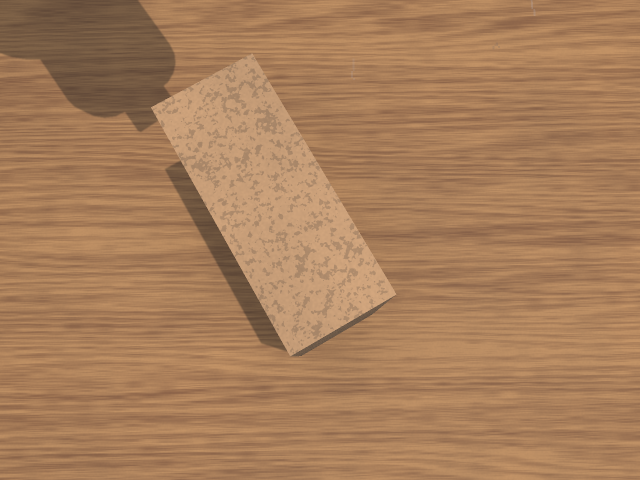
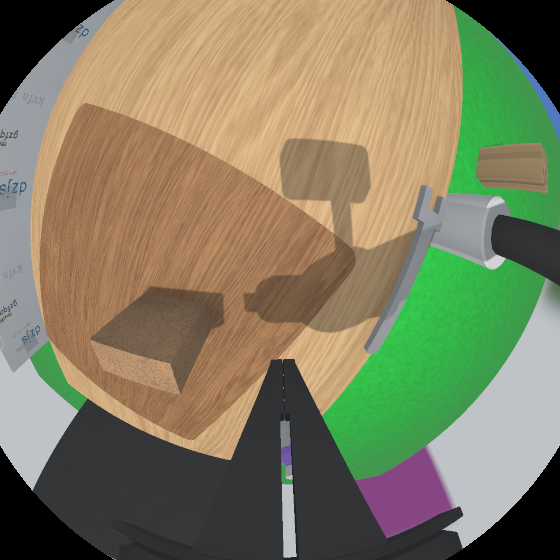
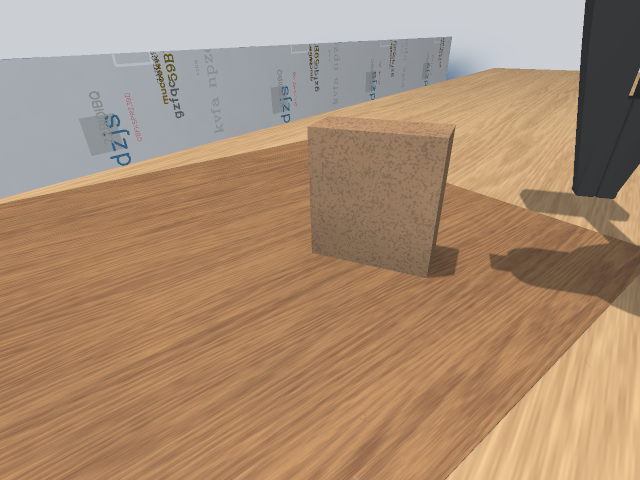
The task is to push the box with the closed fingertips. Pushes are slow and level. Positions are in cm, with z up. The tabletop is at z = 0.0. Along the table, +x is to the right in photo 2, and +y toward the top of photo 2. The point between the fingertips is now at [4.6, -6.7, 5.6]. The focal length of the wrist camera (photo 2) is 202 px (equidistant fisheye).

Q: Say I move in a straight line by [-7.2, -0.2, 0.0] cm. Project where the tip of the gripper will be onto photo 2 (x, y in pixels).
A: [184, 360]

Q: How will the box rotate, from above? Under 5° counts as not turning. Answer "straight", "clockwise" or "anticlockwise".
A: straight

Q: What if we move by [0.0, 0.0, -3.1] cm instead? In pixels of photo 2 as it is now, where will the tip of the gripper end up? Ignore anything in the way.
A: [281, 336]

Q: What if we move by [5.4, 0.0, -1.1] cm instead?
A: [353, 349]

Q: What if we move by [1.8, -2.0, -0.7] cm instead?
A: [305, 375]

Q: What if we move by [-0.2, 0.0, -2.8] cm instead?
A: [279, 339]

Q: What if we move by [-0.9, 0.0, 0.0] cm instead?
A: [270, 363]

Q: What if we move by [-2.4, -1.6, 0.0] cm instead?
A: [249, 378]
